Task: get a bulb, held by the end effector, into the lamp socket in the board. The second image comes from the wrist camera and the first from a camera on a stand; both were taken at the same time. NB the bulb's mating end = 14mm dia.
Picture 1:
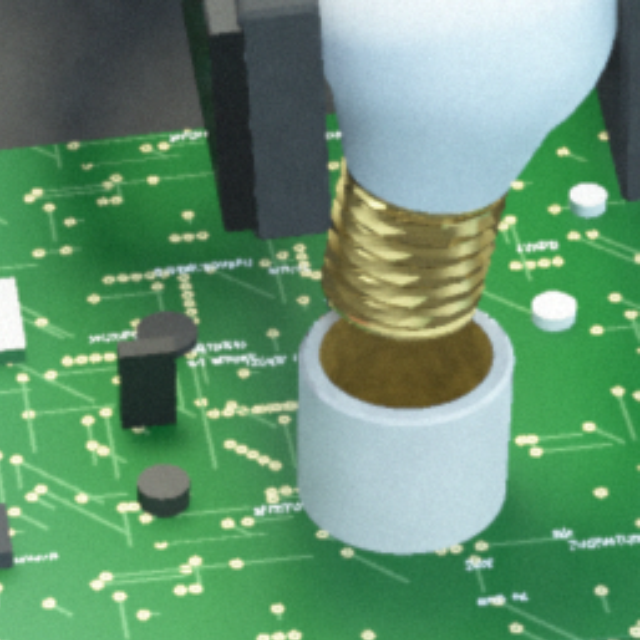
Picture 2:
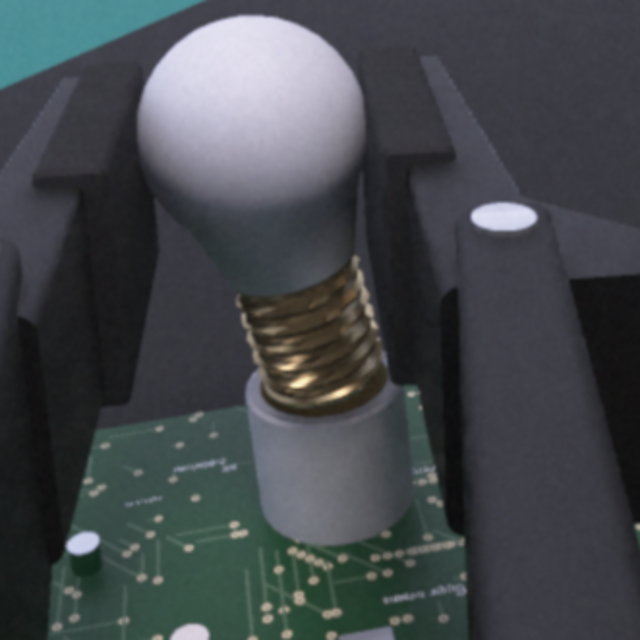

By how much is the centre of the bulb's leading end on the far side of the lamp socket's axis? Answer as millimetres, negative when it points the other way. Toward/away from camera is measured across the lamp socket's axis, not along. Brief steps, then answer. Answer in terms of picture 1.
Picture 1: lower end at [398, 293], lamp socket at [405, 353]
Picture 2: lower end at [324, 372], lamp socket at [323, 379]
Let g be the gap along the axis, d the offset away from picture 1's camera, and s the offset to the right in picture 1
s ≈ -0.8 mm
In picture 1 it looks 5.2 mm out along the axis: 0.77 g + 0.64 d = 5.2
In picture 2 it looks 0.7 mm out along the axis: 0.85 g - 0.52 d + 0.08 s = 0.7
Solving: g = 3.4 mm, d = 4.1 mm
=> 4.1
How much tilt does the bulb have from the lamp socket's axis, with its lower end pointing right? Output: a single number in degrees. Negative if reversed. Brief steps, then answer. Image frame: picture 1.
Lower end at [398, 293]
20 mm back along its center line: [441, 102]
If it were straight, that would be at [405, 102]
The difference has a component of 36.4 px right
At about 12.5 px/mm, that's 36.4 / 12.5 = 2.9 mm
Its tail end leans asin(2.9 / 20) = 8° that way, so its lower end points left
=> -8
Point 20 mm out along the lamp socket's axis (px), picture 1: [413, 165]
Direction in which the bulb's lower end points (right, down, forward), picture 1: [-0.02, 0.72, 0.69]
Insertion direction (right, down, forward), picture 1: [0.12, 0.72, 0.68]
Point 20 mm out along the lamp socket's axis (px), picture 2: [303, 218]
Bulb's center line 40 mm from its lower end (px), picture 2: [224, 35]
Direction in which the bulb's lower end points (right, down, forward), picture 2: [0.25, 0.93, 0.26]
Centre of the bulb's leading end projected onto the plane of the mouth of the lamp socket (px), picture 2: [328, 399]
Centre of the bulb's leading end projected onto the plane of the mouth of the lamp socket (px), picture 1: [397, 323]
